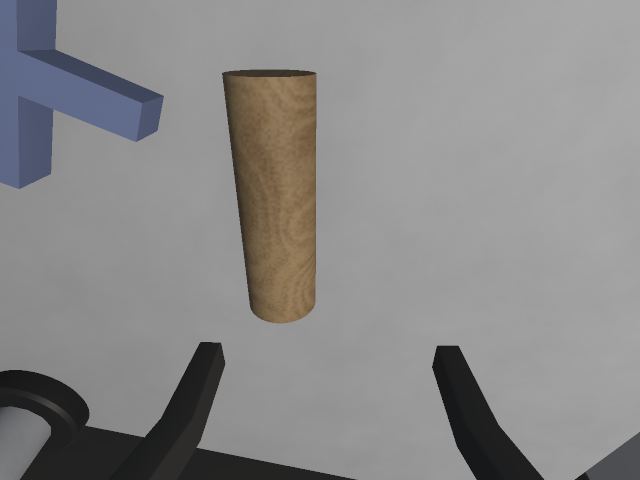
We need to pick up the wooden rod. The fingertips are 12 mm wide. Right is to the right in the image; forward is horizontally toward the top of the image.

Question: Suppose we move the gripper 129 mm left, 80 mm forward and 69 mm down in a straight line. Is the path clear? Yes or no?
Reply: Yes
